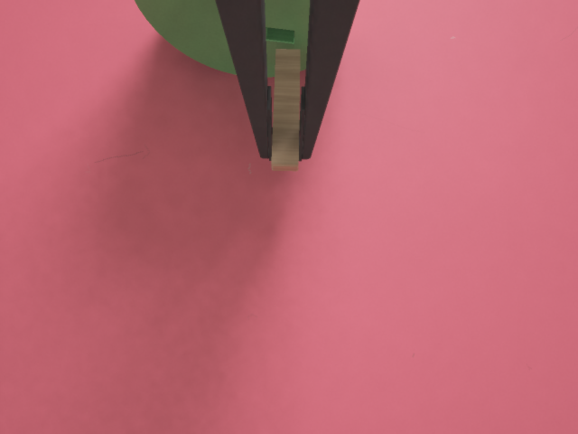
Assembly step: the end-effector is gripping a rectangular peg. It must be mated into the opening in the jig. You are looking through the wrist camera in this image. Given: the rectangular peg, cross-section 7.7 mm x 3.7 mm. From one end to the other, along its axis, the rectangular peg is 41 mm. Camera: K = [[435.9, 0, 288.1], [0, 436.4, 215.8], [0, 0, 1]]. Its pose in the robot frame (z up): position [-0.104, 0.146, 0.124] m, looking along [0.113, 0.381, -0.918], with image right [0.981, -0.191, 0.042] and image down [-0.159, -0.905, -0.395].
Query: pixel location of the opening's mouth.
(279, 35)
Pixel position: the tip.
(288, 52)
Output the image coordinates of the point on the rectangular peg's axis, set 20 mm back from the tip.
(286, 105)
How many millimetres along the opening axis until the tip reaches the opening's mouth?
2.5 mm
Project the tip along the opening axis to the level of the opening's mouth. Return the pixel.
(289, 46)
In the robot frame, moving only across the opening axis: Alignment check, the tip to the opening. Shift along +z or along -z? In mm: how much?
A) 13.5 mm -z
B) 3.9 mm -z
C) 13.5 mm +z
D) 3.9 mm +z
D
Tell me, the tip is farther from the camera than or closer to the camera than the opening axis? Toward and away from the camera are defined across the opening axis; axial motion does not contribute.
farther
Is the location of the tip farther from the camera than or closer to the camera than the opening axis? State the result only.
farther
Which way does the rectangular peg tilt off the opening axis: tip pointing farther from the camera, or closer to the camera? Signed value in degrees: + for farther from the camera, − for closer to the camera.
-3
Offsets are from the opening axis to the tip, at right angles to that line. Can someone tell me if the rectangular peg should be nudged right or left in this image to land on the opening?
It should be nudged left.
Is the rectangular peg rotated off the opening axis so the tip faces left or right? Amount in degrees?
6° left
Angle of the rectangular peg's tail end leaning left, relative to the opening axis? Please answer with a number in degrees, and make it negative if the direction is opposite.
-6
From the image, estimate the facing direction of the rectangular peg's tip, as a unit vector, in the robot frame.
[0.21, 0.98, 0.05]
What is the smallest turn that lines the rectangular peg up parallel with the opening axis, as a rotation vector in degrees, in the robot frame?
[-3, 1, -6]
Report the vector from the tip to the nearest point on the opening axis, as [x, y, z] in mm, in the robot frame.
[-2.9, 0.9, 3.9]
